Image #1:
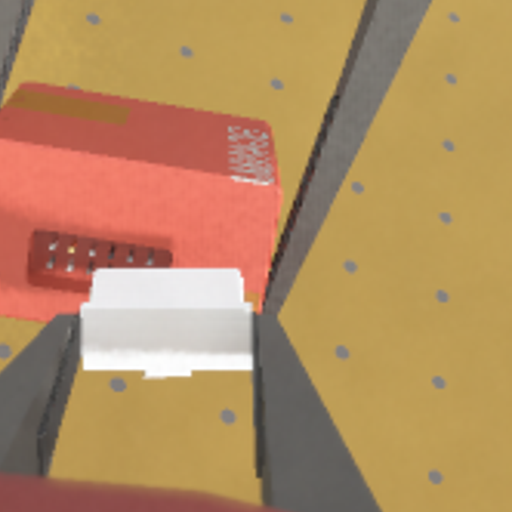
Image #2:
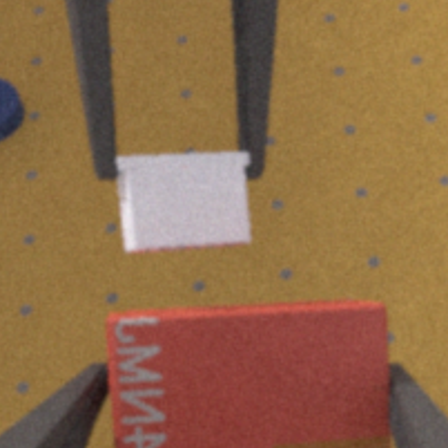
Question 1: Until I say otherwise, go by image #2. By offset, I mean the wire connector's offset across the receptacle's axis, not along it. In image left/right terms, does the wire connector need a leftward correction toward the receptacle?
No
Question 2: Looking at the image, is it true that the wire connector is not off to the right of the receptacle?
Yes
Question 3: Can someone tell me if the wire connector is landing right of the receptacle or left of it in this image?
It's landing left of it.
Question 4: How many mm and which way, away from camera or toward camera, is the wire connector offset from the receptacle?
2.3 mm toward the camera.
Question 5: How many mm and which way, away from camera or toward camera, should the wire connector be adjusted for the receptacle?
2.3 mm away from the camera.
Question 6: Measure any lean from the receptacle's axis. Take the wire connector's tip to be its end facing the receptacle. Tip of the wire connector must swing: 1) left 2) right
1
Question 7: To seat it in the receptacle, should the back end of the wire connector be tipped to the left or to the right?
right
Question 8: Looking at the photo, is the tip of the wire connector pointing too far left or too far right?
It's pointing too far right.
